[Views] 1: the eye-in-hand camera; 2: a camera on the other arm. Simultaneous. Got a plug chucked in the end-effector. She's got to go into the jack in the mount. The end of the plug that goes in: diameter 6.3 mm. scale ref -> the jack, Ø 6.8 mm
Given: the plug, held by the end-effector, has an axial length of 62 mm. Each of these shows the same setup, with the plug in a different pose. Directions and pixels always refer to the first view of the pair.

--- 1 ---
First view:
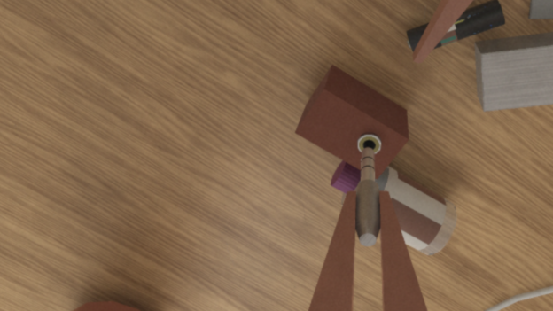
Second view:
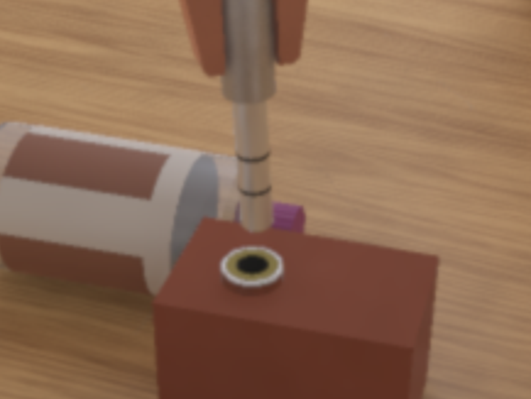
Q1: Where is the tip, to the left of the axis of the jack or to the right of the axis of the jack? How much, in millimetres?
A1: left, 0.4 mm

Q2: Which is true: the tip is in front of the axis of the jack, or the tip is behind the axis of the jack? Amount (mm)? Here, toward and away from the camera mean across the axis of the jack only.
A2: in front, 3.2 mm
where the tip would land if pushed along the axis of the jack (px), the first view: (368, 140)

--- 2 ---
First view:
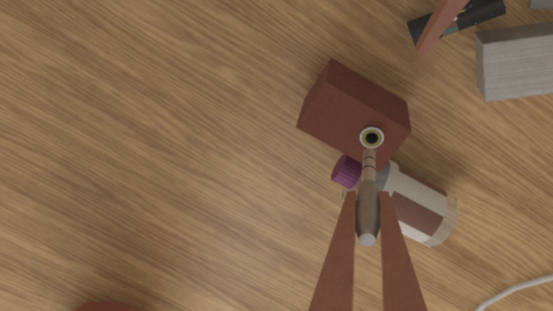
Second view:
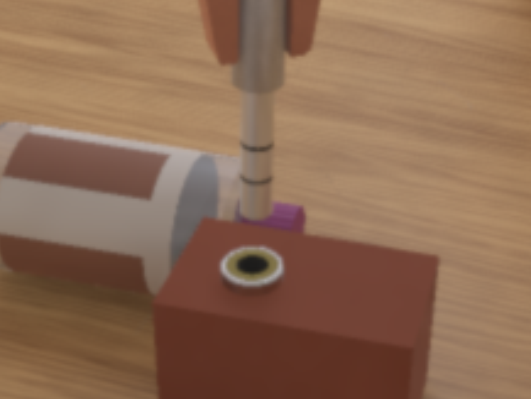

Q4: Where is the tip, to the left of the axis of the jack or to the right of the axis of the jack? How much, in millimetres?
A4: left, 1.2 mm

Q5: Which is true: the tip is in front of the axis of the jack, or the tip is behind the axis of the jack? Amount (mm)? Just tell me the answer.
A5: behind, 1.4 mm
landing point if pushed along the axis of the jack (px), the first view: (369, 140)

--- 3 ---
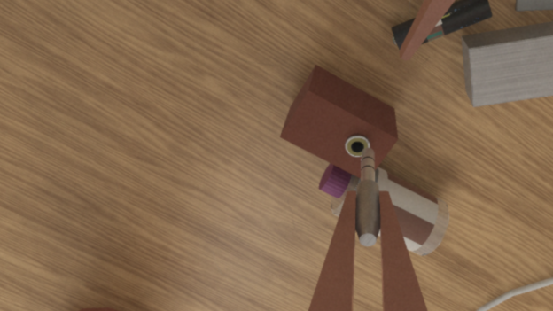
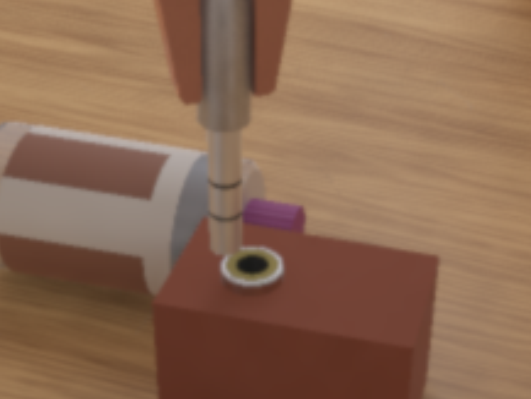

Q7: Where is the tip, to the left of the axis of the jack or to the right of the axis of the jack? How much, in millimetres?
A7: right, 5.2 mm
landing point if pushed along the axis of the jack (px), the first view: (367, 147)
